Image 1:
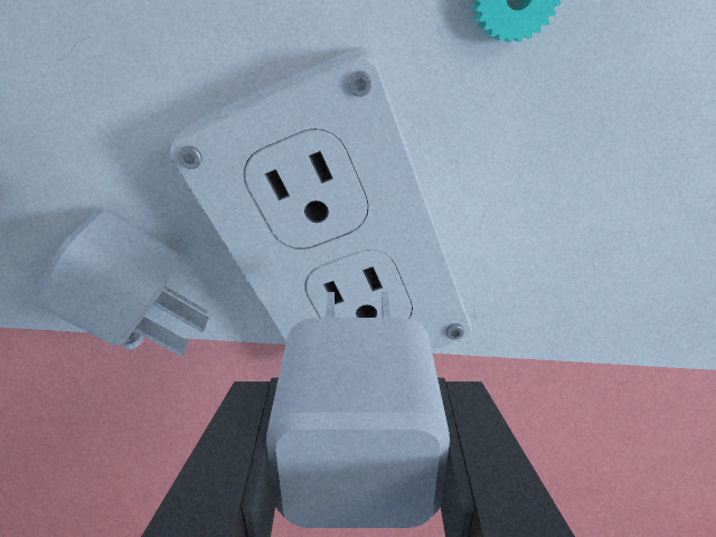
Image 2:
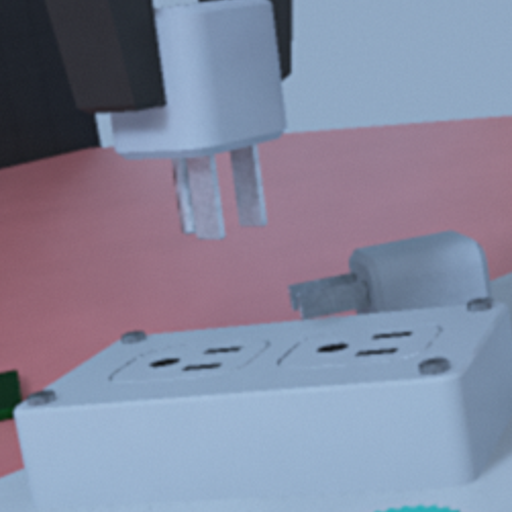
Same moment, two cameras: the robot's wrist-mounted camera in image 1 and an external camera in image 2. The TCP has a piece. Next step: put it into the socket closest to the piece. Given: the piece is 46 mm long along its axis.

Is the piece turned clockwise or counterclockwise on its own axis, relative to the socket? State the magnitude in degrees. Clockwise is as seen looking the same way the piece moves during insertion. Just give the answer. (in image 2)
Clockwise, 22°

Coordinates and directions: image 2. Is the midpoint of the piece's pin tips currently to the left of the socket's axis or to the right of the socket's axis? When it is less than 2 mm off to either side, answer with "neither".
Right

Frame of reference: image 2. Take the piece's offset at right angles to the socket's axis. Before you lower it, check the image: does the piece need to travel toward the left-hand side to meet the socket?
Yes

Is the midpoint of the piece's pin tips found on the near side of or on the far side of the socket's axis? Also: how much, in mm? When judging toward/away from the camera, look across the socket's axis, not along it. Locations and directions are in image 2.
Near side, 8 mm

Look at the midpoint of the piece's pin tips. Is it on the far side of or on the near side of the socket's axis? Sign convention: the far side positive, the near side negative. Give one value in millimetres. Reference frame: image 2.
-8
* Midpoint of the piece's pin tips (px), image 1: [357, 319]
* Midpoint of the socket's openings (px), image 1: [359, 299]
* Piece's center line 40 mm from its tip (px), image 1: [357, 454]
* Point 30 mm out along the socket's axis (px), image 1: [362, 366]
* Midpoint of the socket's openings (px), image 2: [190, 360]
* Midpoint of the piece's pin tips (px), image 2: [214, 232]
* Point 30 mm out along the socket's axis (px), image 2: [164, 220]
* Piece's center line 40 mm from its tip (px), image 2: [187, 33]
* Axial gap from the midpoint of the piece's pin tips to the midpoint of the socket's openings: 27 mm
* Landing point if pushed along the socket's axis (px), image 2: [236, 360]
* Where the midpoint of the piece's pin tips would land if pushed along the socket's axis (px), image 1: [356, 264]
